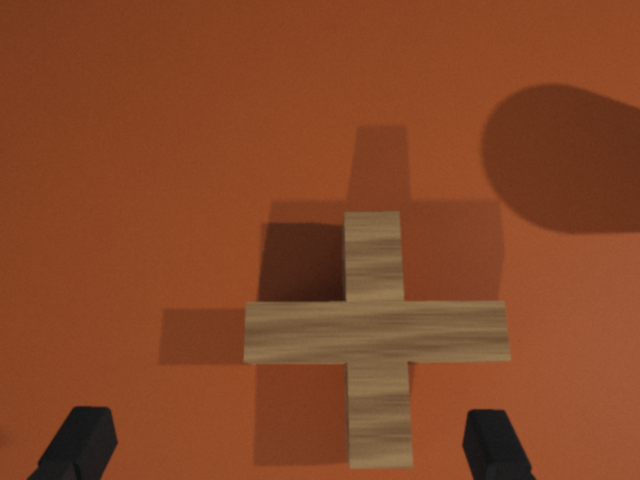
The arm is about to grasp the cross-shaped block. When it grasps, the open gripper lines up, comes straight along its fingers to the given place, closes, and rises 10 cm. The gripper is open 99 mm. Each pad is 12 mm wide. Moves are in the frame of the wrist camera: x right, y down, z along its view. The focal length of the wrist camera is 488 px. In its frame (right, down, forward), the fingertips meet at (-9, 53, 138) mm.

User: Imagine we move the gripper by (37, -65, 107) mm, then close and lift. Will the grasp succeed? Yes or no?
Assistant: No

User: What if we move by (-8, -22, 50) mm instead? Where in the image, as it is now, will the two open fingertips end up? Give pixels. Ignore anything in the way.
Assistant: (148, 319) and (405, 321)

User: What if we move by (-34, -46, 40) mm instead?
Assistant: (68, 258) and (340, 260)

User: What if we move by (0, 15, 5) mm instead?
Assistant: (121, 469) and (458, 471)
